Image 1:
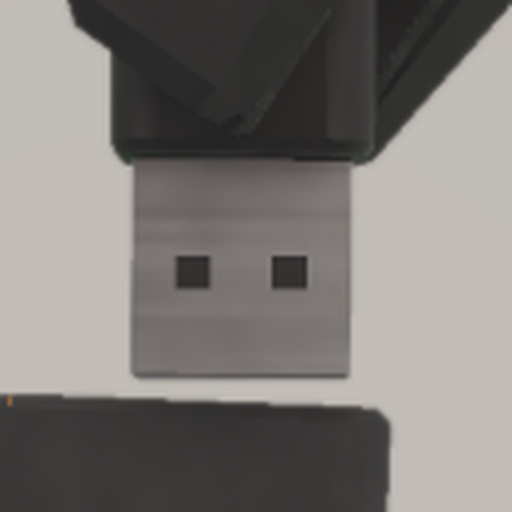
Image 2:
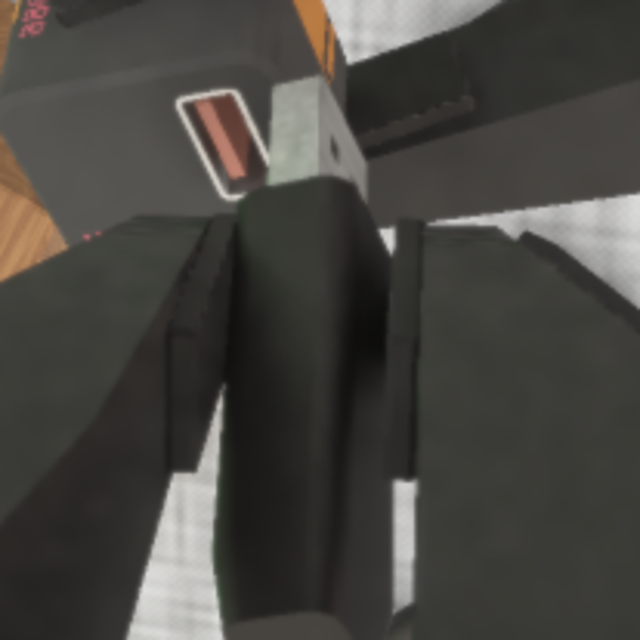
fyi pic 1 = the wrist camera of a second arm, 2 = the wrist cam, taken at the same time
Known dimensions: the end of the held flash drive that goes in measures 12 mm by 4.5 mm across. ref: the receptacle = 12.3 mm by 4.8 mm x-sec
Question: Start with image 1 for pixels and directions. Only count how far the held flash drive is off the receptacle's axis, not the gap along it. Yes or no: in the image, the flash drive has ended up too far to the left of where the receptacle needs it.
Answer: No
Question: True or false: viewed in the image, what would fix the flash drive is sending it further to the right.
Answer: False
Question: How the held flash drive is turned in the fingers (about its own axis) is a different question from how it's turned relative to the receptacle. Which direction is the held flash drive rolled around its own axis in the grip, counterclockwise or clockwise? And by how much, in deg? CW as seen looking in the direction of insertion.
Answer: counterclockwise, 18°
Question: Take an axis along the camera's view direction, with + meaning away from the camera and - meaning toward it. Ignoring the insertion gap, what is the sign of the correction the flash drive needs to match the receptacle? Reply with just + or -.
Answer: +
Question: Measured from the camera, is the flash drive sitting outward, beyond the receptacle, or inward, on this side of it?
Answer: Inward
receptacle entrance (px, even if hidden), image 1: (218, 403)
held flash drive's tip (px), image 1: (240, 379)
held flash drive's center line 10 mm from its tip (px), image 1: (241, 196)
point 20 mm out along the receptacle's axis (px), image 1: (232, 60)
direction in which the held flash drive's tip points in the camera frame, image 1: [-0.01, 1.00, 0.05]
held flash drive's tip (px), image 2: (321, 125)
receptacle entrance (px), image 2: (229, 145)
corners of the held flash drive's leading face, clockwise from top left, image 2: (272, 84), (322, 72), (368, 164), (319, 175)
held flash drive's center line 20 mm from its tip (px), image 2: (314, 309)
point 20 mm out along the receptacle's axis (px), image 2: (209, 322)
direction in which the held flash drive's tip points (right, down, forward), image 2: [0.02, -0.76, 0.65]
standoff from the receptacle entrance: 1.1 mm
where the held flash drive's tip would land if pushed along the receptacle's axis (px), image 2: (321, 115)
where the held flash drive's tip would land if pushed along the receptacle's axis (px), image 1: (239, 399)
